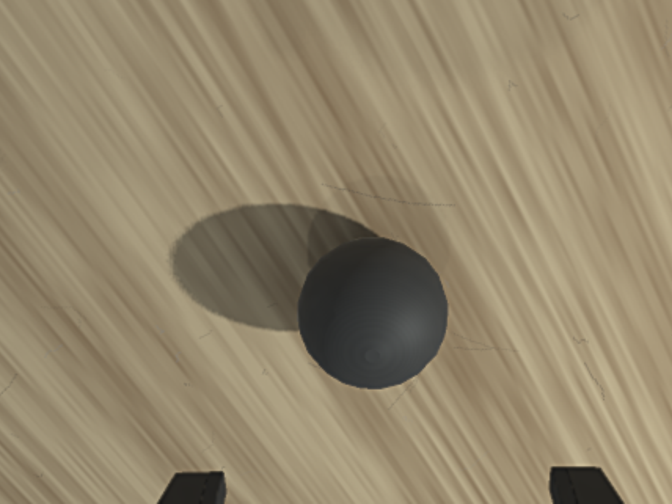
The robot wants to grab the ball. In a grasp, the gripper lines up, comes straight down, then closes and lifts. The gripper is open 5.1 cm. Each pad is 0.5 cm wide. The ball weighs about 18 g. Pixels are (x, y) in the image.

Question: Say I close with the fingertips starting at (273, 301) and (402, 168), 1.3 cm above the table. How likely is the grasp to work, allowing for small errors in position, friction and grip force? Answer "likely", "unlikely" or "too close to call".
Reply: unlikely
